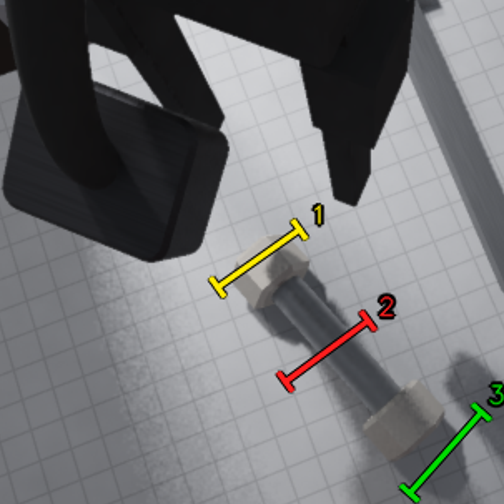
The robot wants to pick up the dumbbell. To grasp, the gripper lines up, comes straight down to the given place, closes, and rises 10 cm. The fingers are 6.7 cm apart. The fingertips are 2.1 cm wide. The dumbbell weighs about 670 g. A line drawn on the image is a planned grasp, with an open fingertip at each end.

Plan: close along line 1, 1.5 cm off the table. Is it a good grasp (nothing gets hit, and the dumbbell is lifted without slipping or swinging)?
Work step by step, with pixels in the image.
Open fingertips: (217, 287) and (299, 229)
Way in: clear.
The fingers overlap it by 2.7 cm from their tips.
Width at the pads: 4.8 cm
Once gripped, the pads press on it head-on.
Weight: about 670 g
Center of mass: (335, 343), 7.7 cm horizontally from the middle of where it's gripped
That's more twist than the pads can resist.
Answer: No.
